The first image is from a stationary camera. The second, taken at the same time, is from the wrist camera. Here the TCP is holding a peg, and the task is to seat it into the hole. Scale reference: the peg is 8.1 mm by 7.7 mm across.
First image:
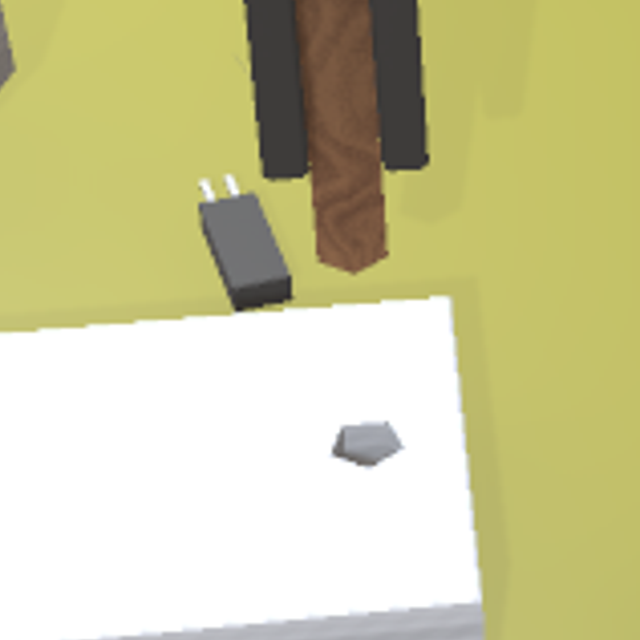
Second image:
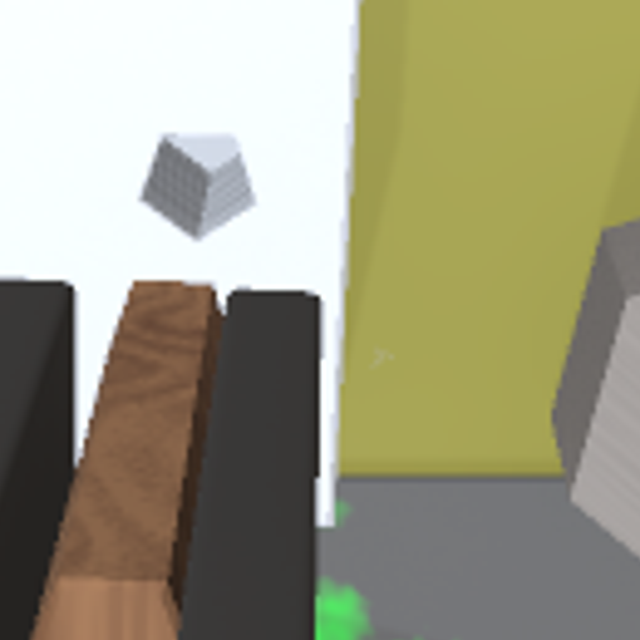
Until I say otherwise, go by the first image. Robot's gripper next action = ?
It's lined up and straight, so push it straight in.
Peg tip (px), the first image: (352, 255)
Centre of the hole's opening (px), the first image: (367, 442)
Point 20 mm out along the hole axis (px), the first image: (356, 313)
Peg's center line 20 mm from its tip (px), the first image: (341, 114)
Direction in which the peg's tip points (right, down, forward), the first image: [-0.04, 0.81, 0.59]
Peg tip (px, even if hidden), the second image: (172, 329)
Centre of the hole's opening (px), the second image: (198, 184)
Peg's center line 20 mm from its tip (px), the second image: (146, 466)
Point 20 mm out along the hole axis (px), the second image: (179, 275)
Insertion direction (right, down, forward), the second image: [0.01, -0.37, 0.93]
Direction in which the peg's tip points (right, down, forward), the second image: [0.00, -0.37, 0.93]
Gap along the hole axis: 29 mm
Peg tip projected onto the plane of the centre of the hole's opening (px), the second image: (201, 188)
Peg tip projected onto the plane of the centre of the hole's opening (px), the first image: (368, 444)
